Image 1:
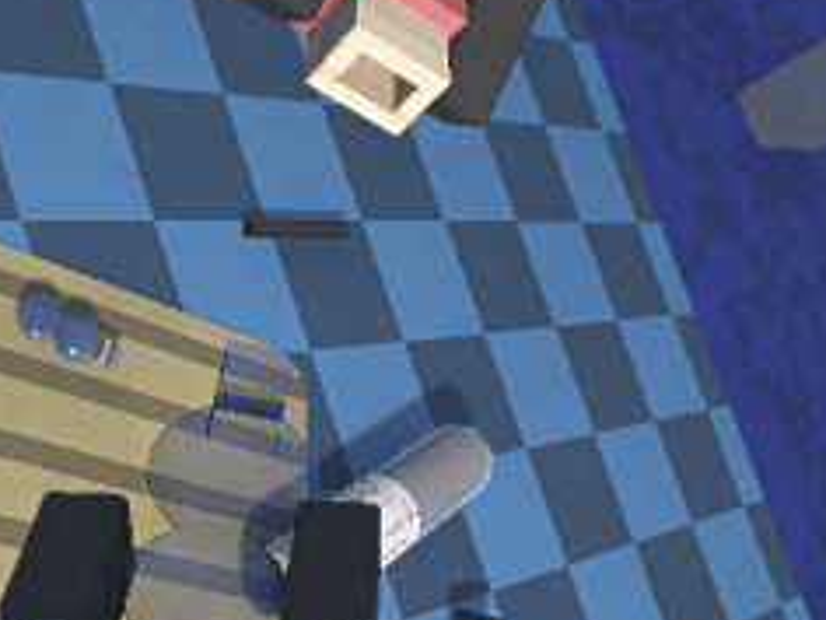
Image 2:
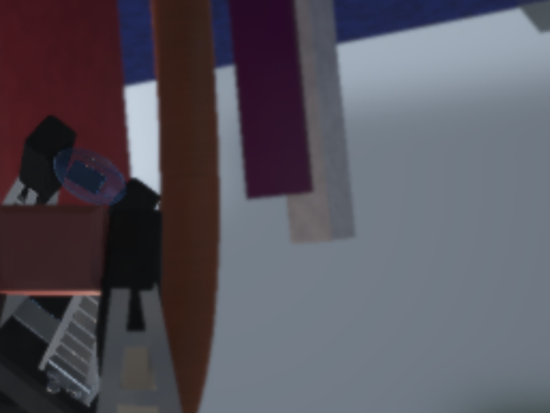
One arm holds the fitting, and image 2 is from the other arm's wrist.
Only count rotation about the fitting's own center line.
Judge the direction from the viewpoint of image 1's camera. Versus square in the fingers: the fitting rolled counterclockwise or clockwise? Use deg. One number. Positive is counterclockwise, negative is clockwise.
-7
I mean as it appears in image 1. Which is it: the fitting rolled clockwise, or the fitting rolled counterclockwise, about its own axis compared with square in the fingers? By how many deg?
clockwise, 7°
